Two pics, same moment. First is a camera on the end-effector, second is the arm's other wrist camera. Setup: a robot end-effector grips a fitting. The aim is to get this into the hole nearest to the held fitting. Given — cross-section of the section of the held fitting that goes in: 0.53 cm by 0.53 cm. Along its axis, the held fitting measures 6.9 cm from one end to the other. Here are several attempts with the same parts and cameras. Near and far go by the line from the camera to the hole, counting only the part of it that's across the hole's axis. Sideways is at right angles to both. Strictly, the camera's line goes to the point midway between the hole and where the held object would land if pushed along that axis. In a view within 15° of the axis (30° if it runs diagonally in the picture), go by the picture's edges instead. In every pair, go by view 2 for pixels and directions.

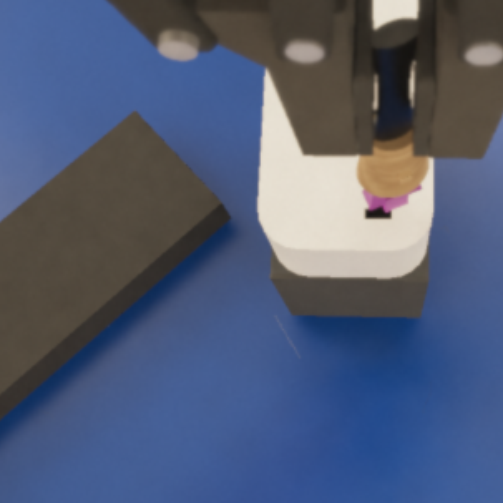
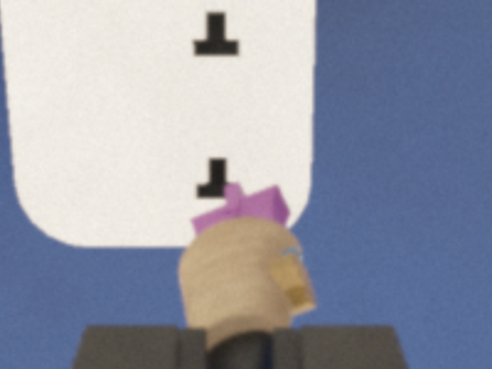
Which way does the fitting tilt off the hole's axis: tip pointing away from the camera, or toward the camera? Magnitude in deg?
1 deg away

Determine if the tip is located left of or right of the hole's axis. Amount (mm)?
3.0 mm right

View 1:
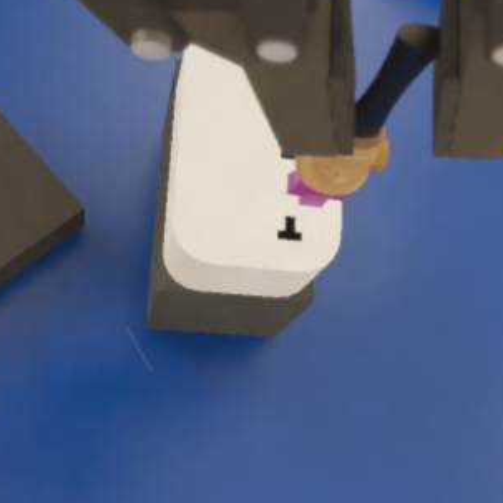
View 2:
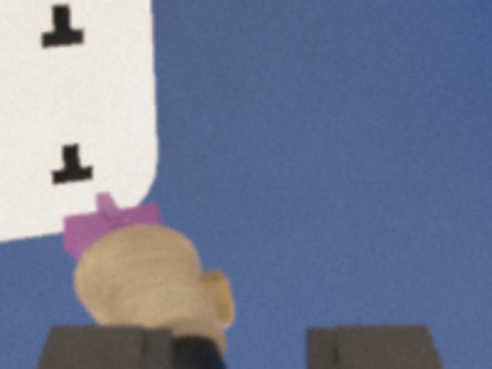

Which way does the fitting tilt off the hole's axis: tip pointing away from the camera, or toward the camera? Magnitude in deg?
0 deg

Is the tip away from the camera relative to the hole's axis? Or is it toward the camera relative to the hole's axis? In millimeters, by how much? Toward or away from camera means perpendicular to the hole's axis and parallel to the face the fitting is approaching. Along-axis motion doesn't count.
1.4 mm toward
